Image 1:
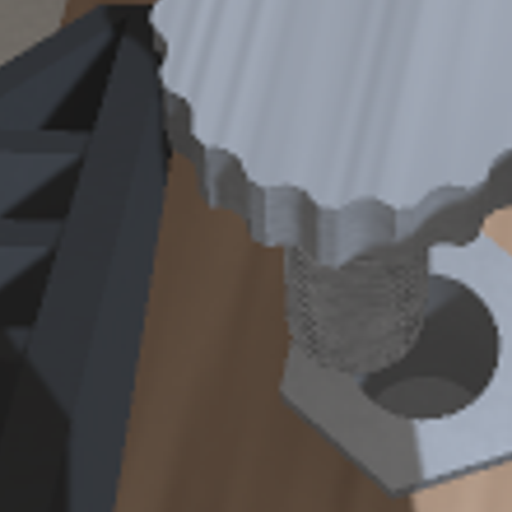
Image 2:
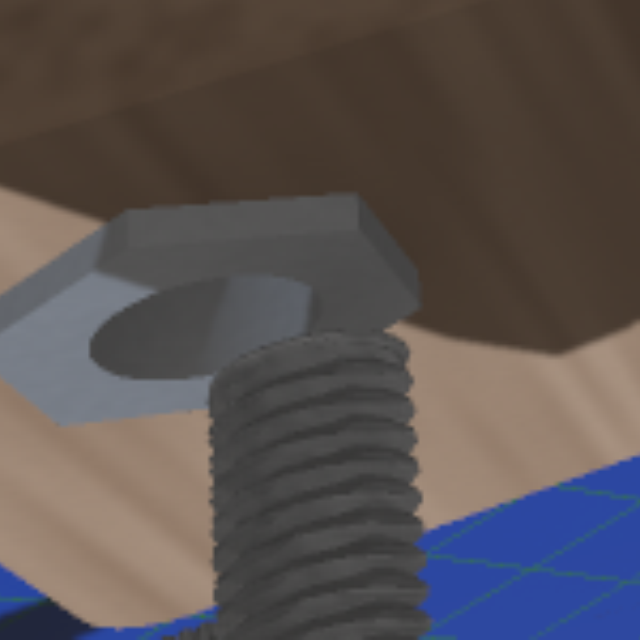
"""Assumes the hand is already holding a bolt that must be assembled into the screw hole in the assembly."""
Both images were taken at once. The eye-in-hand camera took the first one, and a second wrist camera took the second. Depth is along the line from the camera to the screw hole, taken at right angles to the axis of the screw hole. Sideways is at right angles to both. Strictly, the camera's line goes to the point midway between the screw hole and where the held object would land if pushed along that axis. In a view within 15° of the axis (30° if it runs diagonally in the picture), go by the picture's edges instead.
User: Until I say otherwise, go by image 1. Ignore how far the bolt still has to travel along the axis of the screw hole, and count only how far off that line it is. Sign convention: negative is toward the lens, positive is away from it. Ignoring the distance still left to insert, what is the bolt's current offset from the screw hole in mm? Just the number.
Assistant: 1.2
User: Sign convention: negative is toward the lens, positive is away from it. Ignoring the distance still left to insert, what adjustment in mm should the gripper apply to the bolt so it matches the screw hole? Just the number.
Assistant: -1.2
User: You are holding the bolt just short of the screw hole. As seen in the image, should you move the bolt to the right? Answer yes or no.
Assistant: Yes
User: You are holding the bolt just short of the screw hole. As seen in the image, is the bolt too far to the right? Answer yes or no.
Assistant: No
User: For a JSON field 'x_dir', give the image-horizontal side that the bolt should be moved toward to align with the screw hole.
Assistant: right
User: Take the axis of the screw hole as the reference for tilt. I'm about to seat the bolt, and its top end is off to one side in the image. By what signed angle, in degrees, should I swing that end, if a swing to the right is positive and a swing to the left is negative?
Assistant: -3°
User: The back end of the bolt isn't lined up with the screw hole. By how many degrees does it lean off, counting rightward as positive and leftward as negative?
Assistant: +3°
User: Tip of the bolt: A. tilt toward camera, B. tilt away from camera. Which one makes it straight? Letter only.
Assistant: B
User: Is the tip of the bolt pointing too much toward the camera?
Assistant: Yes
